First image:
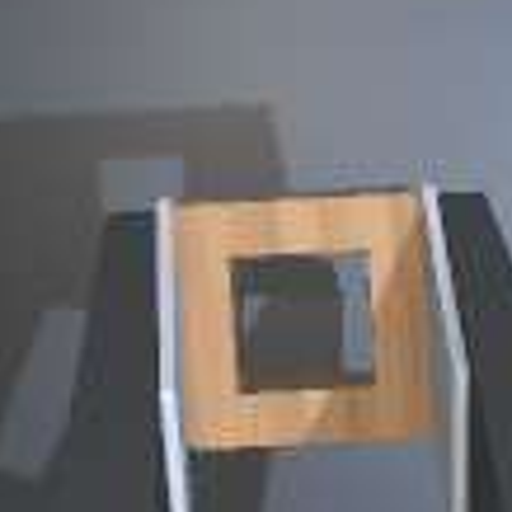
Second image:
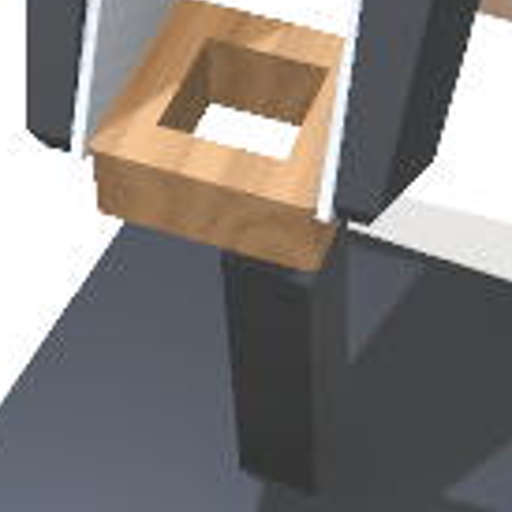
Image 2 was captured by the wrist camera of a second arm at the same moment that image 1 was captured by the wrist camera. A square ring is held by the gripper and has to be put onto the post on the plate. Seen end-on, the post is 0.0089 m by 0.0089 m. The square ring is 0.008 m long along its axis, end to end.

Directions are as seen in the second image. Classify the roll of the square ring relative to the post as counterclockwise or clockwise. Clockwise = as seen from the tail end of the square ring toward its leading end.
Counterclockwise
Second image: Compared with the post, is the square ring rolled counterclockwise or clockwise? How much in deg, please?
Counterclockwise, 4.5°
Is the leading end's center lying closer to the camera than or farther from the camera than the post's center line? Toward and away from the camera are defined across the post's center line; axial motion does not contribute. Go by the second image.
Closer
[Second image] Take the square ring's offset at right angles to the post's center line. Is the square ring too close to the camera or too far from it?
Too close
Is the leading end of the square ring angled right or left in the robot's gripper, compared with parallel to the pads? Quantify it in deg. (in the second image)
Left, 2.5°
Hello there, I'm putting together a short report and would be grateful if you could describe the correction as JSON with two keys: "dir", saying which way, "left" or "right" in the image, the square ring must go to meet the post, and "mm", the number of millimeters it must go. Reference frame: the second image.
{"dir": "right", "mm": 3}
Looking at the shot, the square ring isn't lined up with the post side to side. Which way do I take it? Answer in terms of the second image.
Right
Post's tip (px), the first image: (292, 346)
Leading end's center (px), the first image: (303, 308)
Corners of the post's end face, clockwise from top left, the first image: (243, 296), (343, 297), (341, 396), (241, 395)
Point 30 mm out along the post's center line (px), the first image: (297, 398)
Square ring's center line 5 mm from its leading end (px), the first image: (303, 316)
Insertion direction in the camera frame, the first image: [-0.10, -0.11, 0.99]
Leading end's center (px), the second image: (246, 162)
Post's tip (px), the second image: (284, 236)
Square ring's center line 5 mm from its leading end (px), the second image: (245, 121)
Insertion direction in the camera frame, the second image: [-0.02, 0.67, 0.74]
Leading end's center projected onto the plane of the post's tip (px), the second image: (254, 275)
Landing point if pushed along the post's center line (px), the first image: (300, 288)
